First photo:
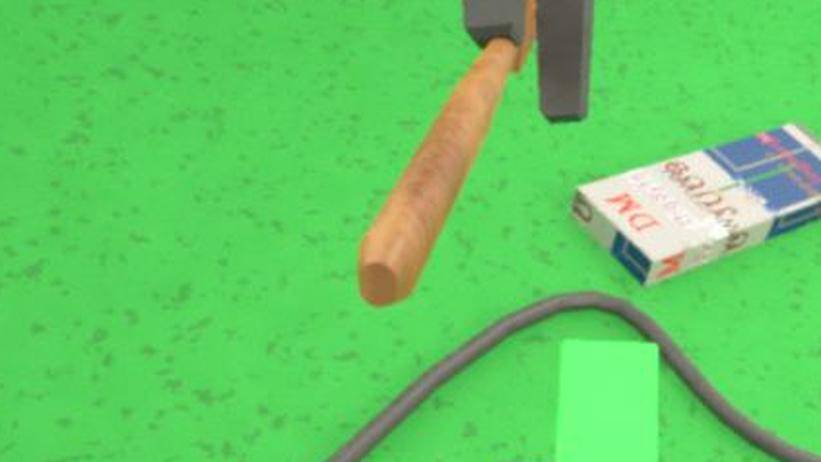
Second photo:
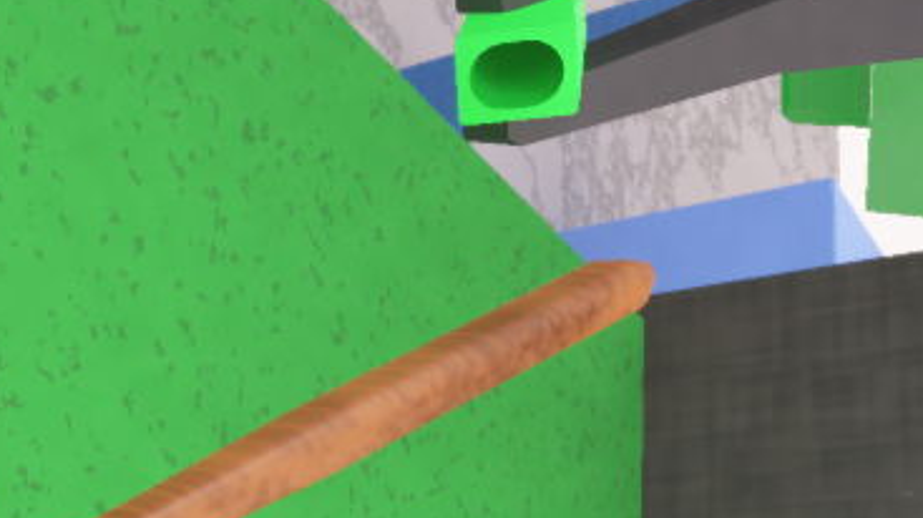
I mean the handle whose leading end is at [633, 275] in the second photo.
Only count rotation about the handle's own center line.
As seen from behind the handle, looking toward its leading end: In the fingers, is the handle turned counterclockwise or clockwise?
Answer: counterclockwise
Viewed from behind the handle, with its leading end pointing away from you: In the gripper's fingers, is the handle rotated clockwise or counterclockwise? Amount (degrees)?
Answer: counterclockwise, 26.5°
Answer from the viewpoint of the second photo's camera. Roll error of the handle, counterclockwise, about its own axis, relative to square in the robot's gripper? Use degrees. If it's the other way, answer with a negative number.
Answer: +26.5
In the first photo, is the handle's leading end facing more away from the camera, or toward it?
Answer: toward
